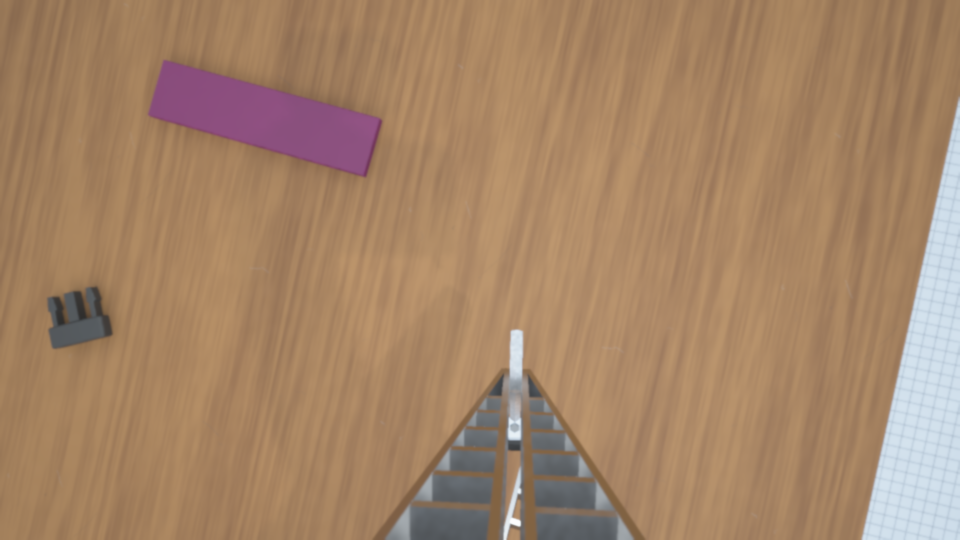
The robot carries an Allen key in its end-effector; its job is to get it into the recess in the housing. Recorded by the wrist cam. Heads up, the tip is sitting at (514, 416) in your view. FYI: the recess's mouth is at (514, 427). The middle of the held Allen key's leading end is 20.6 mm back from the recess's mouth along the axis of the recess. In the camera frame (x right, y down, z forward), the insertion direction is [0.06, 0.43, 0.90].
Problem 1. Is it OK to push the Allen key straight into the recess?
Yes. It's lined up and straight, so guide it straight in.
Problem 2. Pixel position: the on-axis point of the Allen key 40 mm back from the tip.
(515, 387)
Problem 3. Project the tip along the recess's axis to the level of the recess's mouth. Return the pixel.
(514, 427)
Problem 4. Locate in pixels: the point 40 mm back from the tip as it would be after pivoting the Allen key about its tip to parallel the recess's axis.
(515, 387)
